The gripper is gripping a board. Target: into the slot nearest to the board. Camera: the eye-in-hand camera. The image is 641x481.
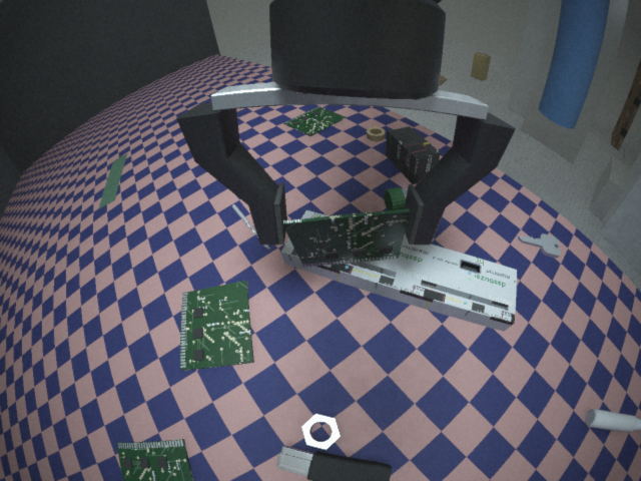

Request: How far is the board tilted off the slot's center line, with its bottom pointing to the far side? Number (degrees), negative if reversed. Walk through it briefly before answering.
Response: Bottom at (350,261)
30 mm back along its center line: (348,236)
If it were straight, that would be at (350,227)
The difference has a component of 8.4 px to the near side
At about 1.66 px/mm, that's 8.4 / 1.66 = 5.1 mm
Its rear end leans asin(5.1 / 30) = 10° that way, so its bottom points to the far side
Answer: 10
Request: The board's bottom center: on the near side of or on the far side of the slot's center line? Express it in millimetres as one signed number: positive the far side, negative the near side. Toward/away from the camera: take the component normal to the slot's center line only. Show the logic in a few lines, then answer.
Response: Bottom at (350,261), slot at (349,260)
Gap along the axis ≈ 4.5 mm
Pushed straight in, it lands at (350,266)
Its miss has a component of 5.1 px to the near side
Scale that way ≈ 1.46 px/mm
Offset = 5.1 / 1.46 = 3.5 mm
Answer: -3.5
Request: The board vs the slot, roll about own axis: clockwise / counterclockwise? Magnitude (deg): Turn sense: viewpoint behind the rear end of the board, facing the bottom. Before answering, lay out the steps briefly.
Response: Across its bottom, its midline runs from (305,265) to (396,257)
Matched to the slot, that would run from (308,248) to (395,275)
So it's rolled about 24° counterclockwise
Answer: counterclockwise, 24°
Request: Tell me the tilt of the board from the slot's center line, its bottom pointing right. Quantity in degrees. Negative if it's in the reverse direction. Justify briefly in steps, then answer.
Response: Bottom at (350,261)
30 mm back along its center line: (348,236)
If it were straight, that would be at (350,227)
The difference has a component of 2.4 px left
At about 2.14 px/mm, that's 2.4 / 2.14 = 1.1 mm
Its rear end leans asin(1.1 / 30) = 2° that way, so its bottom points right
Answer: 2
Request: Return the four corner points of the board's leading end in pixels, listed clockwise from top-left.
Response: (305,264), (396,256), (396,258), (305,266)
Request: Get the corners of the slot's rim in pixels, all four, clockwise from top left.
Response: (308,245), (396,272), (394,277), (305,250)
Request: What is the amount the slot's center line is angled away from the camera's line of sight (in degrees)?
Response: 33°
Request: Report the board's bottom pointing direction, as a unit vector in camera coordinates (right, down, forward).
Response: [0.14, 0.46, 0.87]
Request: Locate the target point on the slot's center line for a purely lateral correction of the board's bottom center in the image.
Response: (349,256)
